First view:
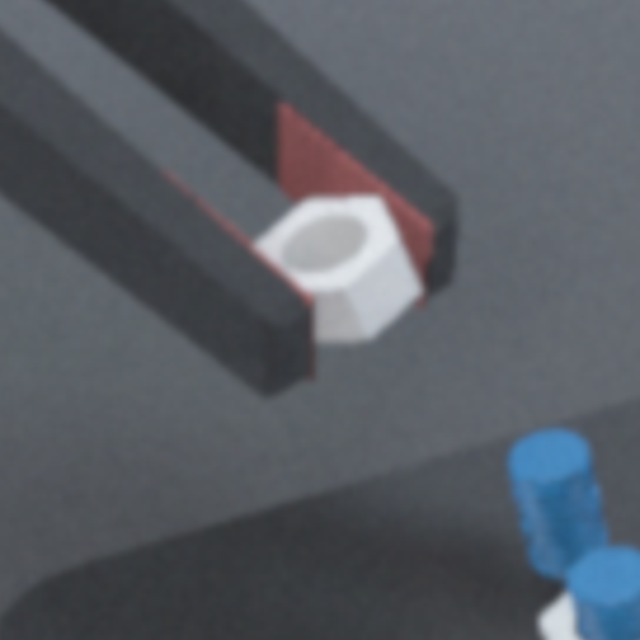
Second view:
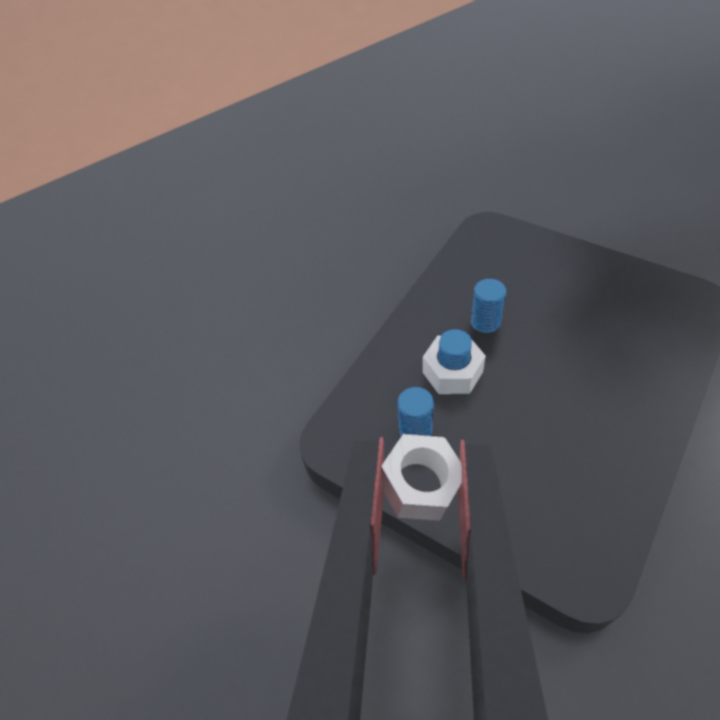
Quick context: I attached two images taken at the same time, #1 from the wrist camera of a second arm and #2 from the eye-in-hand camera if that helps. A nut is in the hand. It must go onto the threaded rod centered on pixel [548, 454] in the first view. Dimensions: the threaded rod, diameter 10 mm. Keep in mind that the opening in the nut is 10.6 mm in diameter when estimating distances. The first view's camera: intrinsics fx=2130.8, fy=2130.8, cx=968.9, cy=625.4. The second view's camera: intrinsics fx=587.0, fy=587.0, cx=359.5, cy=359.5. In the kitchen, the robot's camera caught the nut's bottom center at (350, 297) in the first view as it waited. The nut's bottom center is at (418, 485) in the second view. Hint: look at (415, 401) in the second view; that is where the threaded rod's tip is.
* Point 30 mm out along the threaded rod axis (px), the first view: (502, 241)
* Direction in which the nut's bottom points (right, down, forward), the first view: [0.13, 0.63, 0.77]
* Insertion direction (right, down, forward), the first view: [0.03, 0.72, 0.69]
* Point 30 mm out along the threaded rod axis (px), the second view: (415, 331)
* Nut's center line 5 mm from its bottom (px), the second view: (421, 476)
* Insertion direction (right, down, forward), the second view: [0.08, 0.60, 0.80]
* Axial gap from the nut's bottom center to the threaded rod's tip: 11.5 mm
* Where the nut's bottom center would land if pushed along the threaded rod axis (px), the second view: (417, 505)
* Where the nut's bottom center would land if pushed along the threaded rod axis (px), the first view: (371, 373)

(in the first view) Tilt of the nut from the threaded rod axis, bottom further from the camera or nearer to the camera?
Further

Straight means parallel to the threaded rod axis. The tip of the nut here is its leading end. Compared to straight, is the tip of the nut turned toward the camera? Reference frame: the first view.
No

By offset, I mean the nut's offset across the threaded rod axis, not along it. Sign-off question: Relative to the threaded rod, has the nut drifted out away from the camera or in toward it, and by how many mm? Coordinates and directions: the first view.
Out away from the camera, 23.7 mm

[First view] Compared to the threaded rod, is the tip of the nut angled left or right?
Right.
